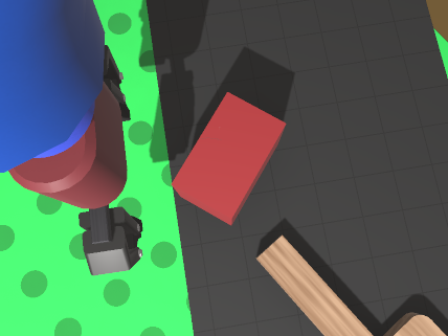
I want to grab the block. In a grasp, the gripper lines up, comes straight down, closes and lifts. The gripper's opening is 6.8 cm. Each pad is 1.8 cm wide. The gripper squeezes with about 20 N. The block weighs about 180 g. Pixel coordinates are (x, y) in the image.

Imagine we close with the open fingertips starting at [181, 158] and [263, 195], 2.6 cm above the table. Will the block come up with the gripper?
Yes.
